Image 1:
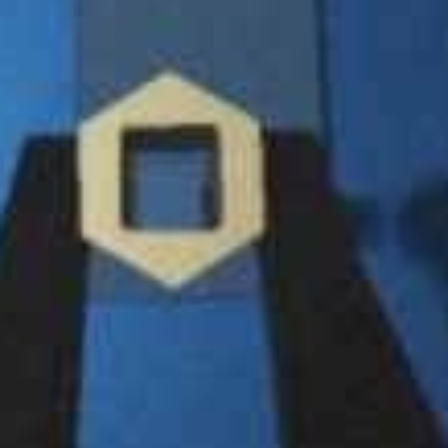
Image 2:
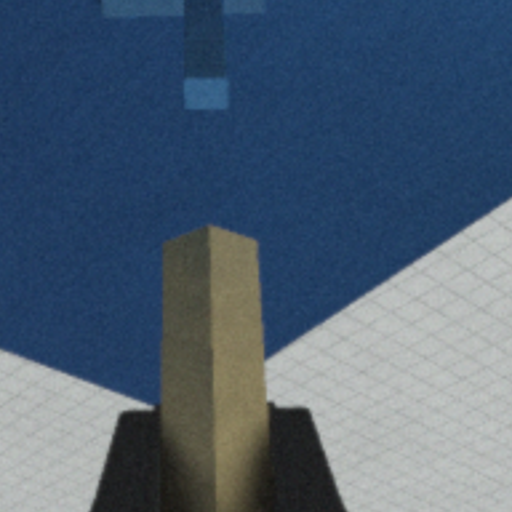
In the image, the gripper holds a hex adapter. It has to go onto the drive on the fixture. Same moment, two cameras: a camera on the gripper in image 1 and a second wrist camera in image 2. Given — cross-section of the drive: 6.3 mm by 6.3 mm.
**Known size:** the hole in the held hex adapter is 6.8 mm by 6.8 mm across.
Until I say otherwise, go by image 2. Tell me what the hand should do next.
It's lined up and straight, so slide it straight on.
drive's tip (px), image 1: (171, 198)
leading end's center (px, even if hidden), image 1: (171, 191)
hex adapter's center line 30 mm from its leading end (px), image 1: (171, 181)
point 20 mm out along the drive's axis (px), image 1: (171, 194)
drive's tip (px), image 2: (205, 94)
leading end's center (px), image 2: (210, 256)
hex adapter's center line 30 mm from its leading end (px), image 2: (216, 478)
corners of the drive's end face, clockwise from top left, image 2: (183, 79), (227, 77), (227, 108), (185, 110)
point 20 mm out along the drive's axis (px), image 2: (208, 197)
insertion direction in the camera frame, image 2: [-0.01, -0.72, 0.69]
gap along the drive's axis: 29.8 mm
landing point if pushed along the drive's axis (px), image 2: (205, 94)
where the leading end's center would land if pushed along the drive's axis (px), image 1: (171, 198)

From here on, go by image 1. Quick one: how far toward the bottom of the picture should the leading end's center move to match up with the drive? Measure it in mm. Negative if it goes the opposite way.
0.0

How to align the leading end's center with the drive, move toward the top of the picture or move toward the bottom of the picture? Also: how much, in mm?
0.0 mm
